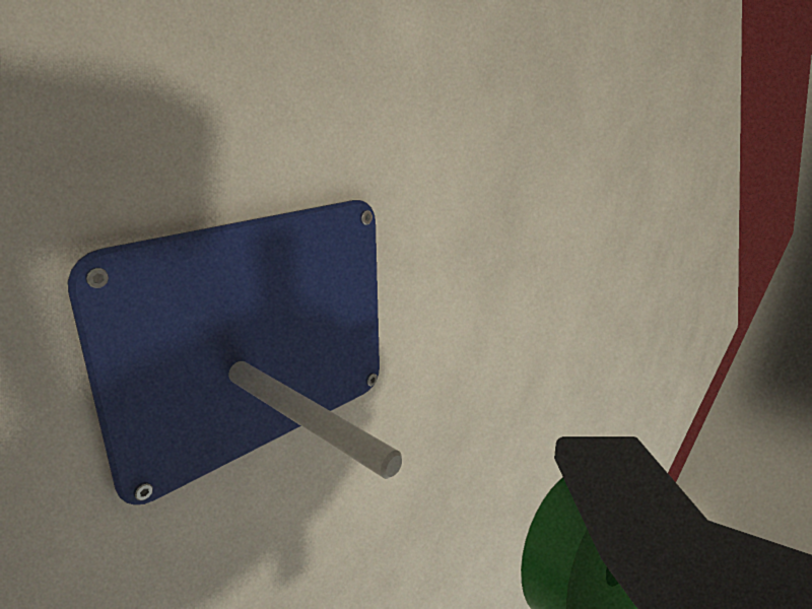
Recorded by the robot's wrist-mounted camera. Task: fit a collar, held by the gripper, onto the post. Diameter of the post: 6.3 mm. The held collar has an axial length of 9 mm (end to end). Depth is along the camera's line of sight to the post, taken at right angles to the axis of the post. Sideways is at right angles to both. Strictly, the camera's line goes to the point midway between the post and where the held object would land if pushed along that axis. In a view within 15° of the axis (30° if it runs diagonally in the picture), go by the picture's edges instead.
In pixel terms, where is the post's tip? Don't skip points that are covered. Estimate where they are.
(394, 466)
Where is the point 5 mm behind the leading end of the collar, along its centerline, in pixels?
(595, 553)
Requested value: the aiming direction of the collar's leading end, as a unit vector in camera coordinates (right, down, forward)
[-0.61, -0.12, 0.78]
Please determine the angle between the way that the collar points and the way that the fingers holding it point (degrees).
37.8
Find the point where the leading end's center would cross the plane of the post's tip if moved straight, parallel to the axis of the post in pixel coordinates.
(425, 457)
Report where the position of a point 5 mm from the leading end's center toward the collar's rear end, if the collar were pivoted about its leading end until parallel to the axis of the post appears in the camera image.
(597, 554)
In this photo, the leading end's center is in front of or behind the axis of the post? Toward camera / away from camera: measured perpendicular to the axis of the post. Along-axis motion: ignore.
behind
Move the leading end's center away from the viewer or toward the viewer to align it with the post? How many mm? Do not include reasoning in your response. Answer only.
8.8 mm toward
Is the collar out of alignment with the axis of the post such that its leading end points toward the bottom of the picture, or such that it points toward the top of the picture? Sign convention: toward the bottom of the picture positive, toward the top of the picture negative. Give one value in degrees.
0.7
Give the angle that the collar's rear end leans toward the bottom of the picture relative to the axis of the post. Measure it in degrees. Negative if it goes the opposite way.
-0.7
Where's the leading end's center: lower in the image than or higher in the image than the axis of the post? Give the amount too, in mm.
4.8 mm higher
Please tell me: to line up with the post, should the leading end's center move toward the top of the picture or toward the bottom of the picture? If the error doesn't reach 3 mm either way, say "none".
down
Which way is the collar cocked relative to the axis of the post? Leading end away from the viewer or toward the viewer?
away
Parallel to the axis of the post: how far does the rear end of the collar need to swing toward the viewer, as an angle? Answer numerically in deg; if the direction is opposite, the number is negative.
-12.4
